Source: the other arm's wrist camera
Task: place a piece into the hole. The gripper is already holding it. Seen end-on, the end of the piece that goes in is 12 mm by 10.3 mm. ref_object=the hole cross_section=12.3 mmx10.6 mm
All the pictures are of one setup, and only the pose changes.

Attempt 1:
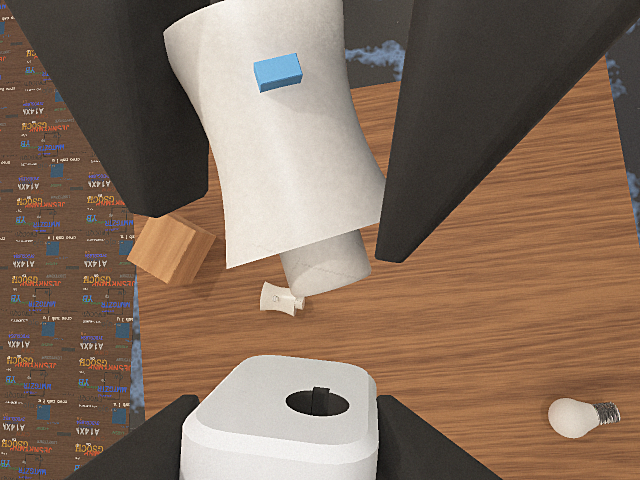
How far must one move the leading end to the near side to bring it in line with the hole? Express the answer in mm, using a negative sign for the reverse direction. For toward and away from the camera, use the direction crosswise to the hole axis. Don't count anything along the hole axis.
-18.2

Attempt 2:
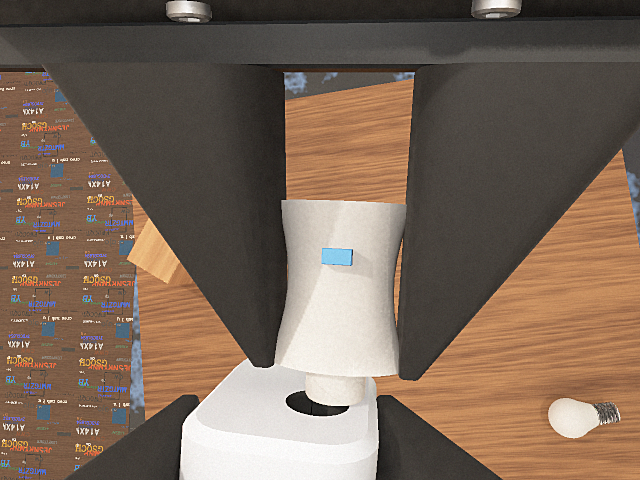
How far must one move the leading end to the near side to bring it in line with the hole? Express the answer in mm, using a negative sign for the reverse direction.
3.2

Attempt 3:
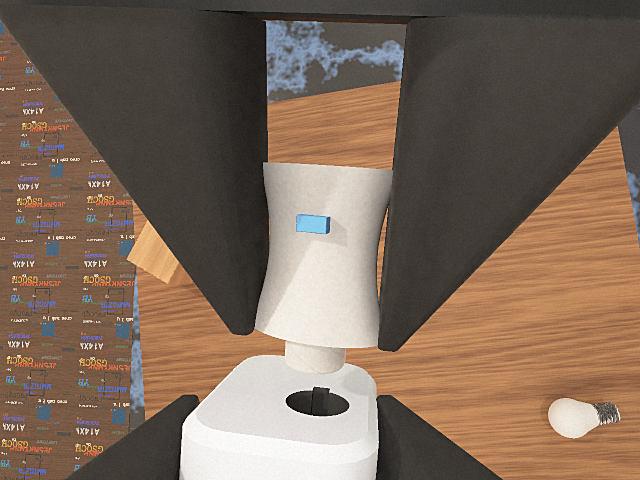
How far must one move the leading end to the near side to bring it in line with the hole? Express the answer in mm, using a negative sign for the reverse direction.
2.6

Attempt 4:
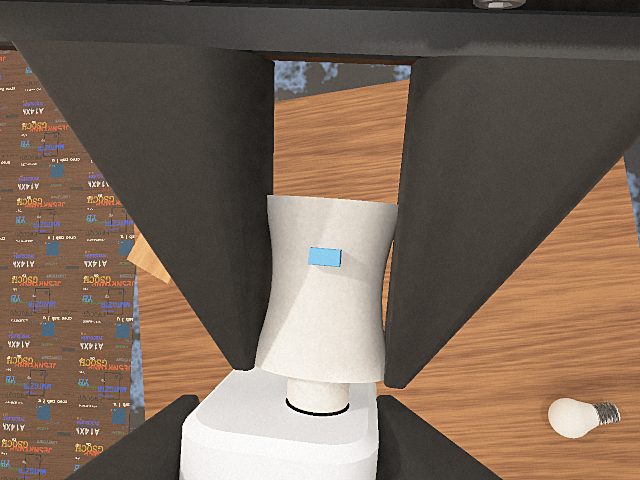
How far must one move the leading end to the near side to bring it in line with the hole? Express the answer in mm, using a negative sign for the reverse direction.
0.0

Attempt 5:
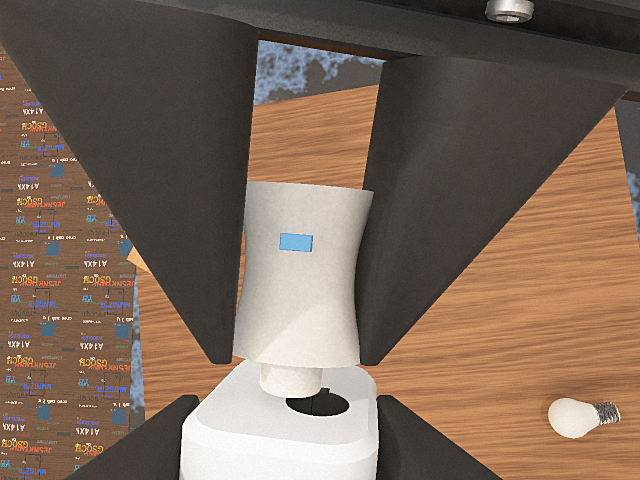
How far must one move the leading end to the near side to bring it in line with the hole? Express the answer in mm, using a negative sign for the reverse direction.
0.4

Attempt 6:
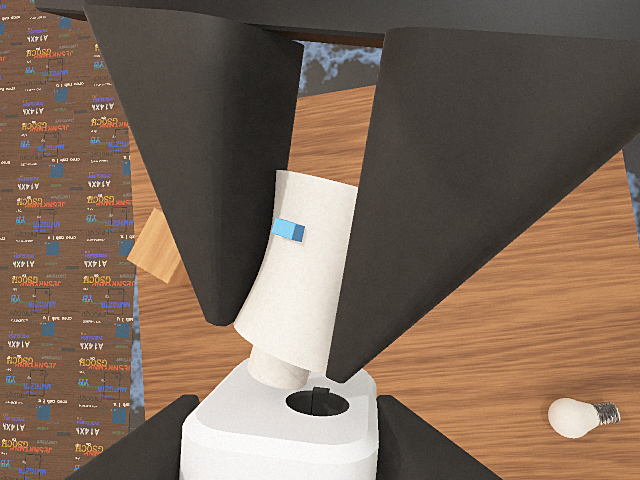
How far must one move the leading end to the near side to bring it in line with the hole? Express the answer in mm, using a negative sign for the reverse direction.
0.8
